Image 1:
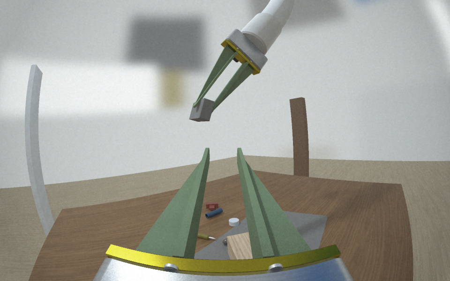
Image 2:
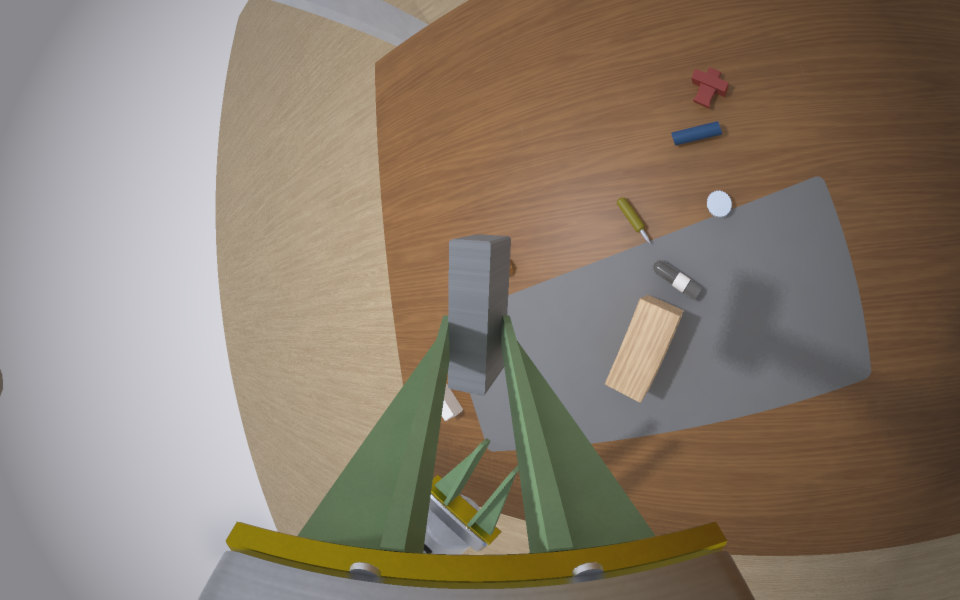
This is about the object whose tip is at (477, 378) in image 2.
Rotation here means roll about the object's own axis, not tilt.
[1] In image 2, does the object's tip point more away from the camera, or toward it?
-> Away
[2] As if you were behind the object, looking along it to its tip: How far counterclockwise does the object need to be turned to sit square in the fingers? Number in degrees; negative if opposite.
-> 19.8
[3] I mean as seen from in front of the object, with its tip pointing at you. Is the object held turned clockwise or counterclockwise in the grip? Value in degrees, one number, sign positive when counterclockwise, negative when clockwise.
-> 19.8
